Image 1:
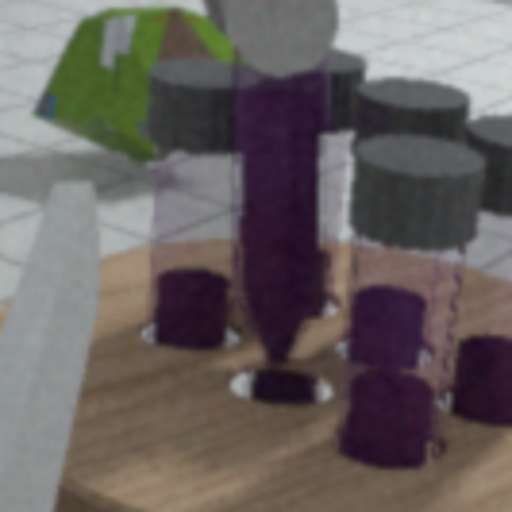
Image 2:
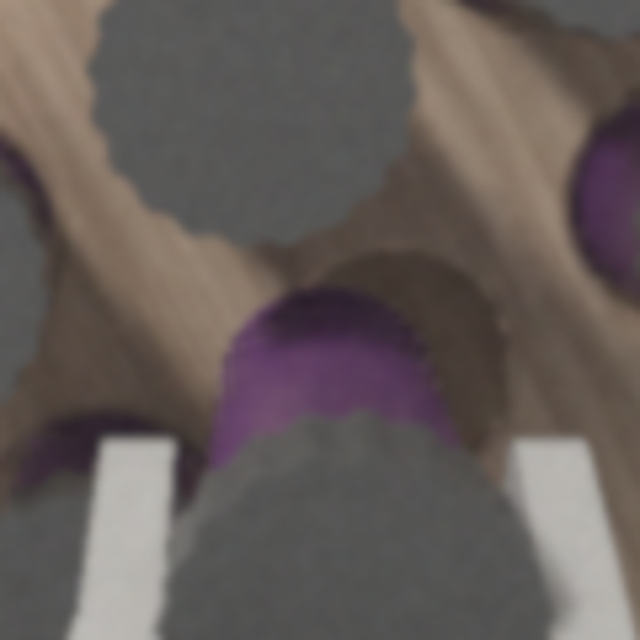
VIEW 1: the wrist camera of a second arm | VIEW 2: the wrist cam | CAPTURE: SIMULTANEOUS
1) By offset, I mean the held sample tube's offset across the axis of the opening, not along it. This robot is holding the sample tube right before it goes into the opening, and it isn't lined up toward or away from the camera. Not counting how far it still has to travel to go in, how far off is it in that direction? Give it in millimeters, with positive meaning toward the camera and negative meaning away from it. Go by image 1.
-5 mm
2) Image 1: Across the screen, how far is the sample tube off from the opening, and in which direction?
1 mm to the left
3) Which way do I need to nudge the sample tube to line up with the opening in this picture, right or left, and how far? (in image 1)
Right, 1 mm
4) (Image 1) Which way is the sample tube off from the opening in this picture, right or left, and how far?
Left, 1 mm
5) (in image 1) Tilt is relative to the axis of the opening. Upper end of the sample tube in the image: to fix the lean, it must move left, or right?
right
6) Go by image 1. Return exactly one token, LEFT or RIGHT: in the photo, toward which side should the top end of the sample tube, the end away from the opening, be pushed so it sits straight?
RIGHT
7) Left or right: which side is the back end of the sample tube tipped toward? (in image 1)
Left
